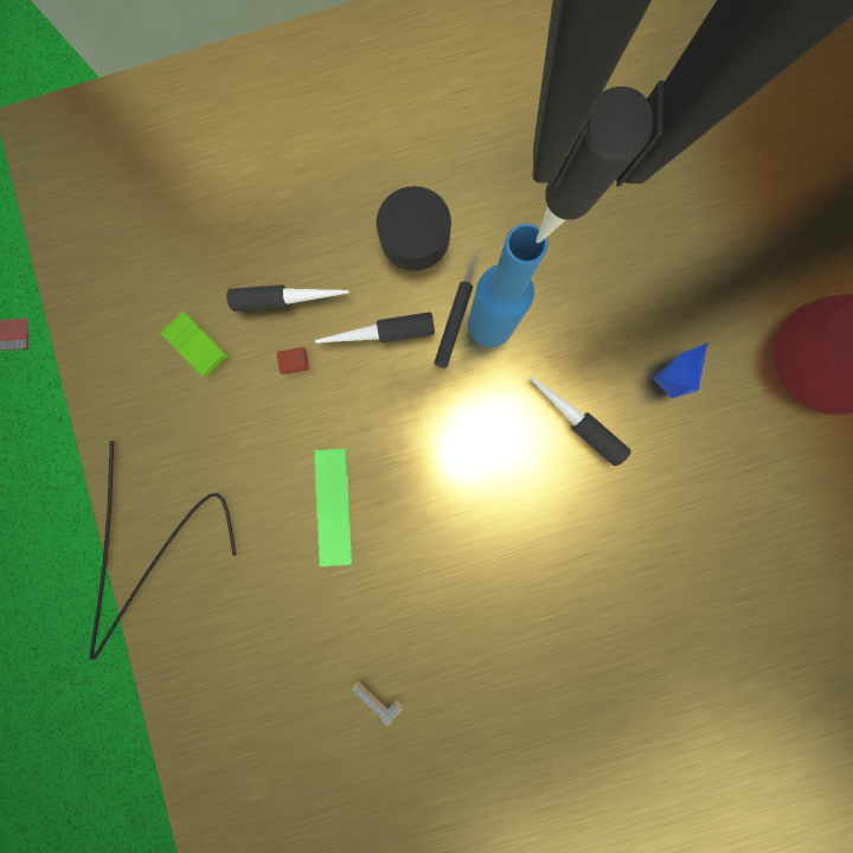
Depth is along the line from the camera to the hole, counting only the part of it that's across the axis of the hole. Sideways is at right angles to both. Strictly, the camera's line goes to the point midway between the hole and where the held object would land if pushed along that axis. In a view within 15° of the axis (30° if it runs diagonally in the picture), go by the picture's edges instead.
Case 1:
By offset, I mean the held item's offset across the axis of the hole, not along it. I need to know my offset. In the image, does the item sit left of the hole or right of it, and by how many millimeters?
Right of it, 4.3 mm
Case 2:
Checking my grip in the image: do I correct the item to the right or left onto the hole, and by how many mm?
Left, 4.3 mm
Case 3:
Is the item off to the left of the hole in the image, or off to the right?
It's off to the right.
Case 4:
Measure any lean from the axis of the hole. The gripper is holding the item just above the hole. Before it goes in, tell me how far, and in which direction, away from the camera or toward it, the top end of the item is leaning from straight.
10 degrees, toward the camera
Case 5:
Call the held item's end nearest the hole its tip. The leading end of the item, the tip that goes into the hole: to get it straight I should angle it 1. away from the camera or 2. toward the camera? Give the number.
2
